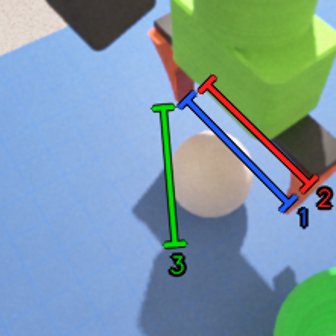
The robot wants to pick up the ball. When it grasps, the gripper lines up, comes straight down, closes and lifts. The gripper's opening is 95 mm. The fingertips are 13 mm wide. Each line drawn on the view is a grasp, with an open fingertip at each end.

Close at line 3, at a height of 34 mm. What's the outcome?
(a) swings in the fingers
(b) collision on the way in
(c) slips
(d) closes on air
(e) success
c
